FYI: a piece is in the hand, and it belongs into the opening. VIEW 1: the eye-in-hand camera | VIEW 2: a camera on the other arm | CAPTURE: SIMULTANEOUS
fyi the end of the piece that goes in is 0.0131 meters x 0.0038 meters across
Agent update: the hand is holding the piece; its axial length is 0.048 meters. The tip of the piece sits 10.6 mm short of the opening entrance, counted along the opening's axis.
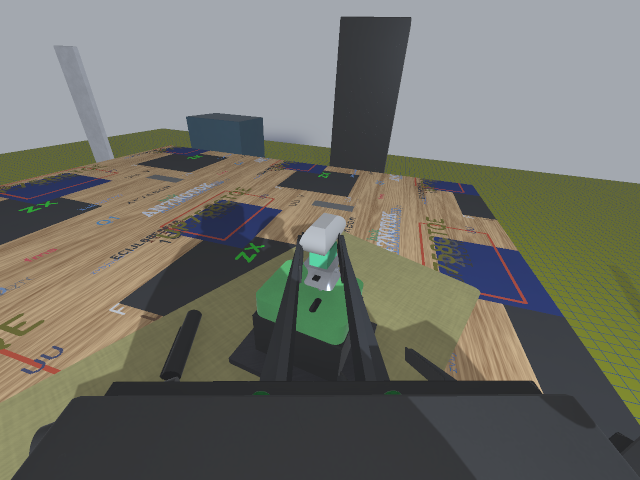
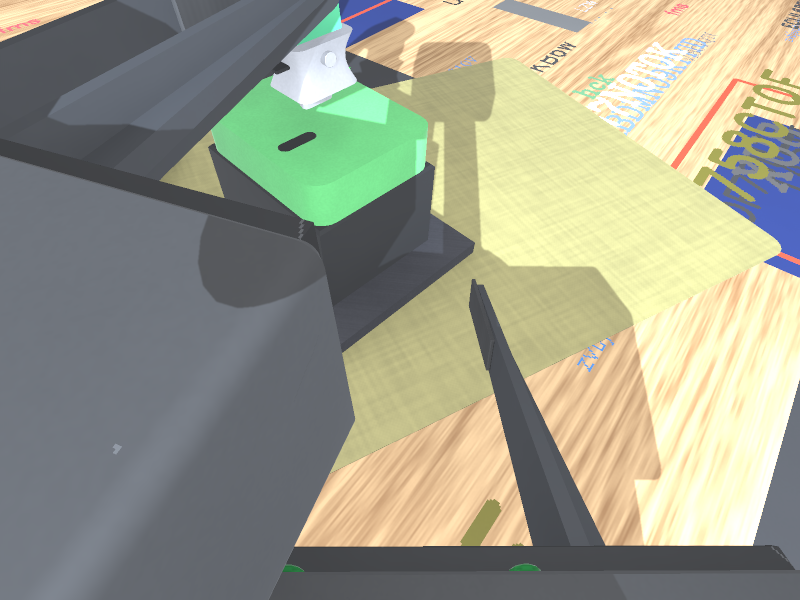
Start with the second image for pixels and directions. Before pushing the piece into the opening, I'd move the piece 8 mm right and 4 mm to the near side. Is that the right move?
Not yet. That move goes the wrong way. Swing the piece's tail end 2 deg right, pivoting on its tip. Move the piece 8 mm left and 4 mm to the near side. Then slide it straight in.
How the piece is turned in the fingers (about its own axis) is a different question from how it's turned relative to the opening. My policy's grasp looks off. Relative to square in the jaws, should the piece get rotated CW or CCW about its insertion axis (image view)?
CCW
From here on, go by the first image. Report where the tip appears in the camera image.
(322, 285)
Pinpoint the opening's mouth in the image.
(315, 305)
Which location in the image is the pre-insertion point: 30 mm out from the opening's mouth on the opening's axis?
(317, 268)
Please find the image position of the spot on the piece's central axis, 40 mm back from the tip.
(324, 232)
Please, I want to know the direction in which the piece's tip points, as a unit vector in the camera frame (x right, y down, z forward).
[-0.02, 0.85, 0.52]
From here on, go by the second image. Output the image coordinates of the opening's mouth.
(297, 141)
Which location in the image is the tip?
(316, 102)
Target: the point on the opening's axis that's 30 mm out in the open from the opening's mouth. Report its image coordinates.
(282, 43)
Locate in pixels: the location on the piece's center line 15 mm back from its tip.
(309, 52)
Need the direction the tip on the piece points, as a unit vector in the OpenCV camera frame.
[0.02, 0.64, 0.77]
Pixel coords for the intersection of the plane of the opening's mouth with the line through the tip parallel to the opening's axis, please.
(320, 132)
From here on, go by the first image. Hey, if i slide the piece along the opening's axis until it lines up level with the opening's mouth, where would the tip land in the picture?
(321, 297)
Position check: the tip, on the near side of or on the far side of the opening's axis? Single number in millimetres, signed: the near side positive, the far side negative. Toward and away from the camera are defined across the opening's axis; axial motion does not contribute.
-8
